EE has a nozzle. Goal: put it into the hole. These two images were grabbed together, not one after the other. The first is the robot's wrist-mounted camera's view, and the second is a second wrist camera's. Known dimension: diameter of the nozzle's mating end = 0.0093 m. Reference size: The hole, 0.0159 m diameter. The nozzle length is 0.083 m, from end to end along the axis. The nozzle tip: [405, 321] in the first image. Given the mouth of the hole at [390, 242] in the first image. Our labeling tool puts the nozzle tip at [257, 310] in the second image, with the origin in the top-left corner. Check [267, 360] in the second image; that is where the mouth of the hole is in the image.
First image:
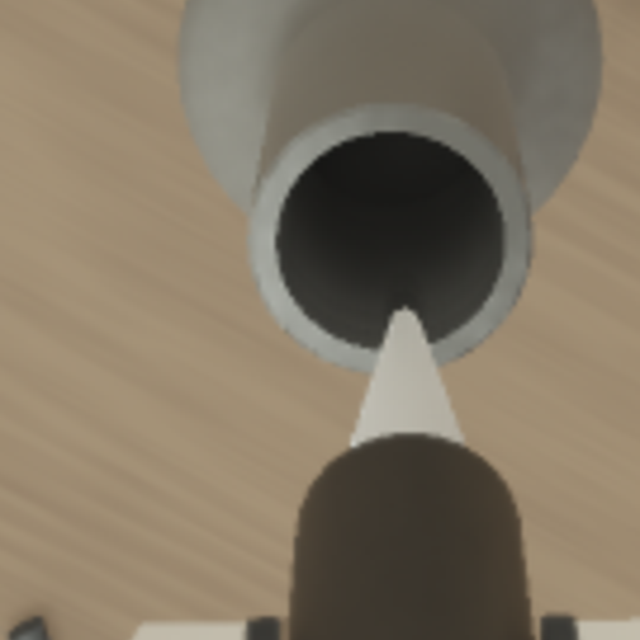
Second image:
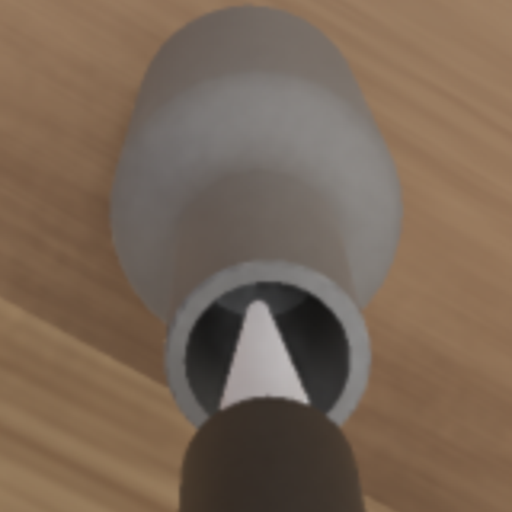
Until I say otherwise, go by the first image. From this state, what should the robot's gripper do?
Move the nozzle 5.4 mm to the near side. Then slide it straight in.
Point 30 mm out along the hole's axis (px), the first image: [390, 399]
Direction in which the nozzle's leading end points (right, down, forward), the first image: [-0.03, -0.17, 0.98]
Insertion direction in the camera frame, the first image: [-0.03, -0.17, 0.98]
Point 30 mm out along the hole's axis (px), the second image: [278, 502]
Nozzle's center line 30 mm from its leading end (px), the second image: [266, 442]
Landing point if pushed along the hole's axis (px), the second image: [257, 306]
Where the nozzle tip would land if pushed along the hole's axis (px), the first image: [405, 316]
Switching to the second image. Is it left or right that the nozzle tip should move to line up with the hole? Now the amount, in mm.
Right, 0.6 mm
